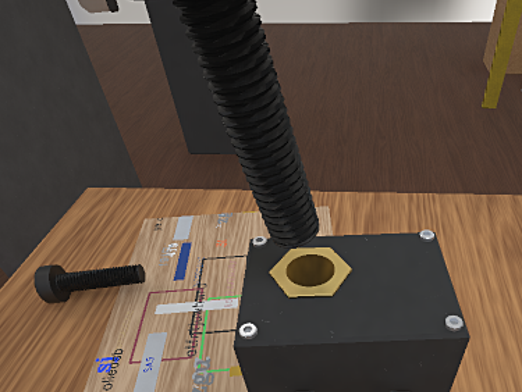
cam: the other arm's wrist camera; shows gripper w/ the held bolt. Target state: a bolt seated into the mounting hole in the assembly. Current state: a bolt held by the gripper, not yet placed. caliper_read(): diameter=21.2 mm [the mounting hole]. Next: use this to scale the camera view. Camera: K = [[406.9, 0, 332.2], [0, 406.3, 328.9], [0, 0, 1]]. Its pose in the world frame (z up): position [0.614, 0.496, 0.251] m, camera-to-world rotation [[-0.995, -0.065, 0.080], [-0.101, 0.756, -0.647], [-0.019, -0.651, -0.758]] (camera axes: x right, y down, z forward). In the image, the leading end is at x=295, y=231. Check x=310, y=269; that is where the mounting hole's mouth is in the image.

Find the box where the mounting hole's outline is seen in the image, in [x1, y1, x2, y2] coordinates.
[286, 254, 334, 286]

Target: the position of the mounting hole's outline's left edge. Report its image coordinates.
x=285, y=271

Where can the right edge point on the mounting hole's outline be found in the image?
x=334, y=267

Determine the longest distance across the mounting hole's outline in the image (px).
49

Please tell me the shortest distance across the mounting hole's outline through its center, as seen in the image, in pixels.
32

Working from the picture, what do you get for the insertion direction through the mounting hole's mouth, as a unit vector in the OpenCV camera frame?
[0.02, 0.65, 0.76]

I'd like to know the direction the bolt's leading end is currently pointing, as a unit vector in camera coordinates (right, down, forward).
[0.20, 0.58, 0.79]

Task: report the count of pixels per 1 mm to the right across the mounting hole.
2.3

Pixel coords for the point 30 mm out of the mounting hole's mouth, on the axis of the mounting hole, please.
x=305, y=208

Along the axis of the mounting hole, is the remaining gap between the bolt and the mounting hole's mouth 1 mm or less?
No

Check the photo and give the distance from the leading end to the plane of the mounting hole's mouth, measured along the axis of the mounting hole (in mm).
21.3

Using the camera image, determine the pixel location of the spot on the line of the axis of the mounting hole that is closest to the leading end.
x=307, y=228

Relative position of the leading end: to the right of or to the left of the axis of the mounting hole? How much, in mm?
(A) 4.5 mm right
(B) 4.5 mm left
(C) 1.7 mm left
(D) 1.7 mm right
B

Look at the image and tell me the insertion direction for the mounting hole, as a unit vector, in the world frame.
[0.00, 0.00, -1.00]

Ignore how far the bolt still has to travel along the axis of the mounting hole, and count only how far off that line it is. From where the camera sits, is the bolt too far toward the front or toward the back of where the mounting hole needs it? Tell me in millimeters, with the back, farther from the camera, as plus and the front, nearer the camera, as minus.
-1.7 mm

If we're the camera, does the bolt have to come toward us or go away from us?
away from us

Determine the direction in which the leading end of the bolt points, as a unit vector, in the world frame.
[-0.17, -0.10, -0.98]

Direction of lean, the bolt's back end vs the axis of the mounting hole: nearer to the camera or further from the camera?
Nearer

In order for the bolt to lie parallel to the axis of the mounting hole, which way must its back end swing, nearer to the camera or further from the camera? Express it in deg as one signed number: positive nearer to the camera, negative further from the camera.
-3

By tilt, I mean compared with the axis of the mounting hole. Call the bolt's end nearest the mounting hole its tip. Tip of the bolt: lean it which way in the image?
Left

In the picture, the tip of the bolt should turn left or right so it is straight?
left

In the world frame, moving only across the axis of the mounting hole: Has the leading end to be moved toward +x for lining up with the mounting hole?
No

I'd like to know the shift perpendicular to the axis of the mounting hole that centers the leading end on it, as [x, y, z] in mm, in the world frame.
[-4.1, -2.6, 0.0]
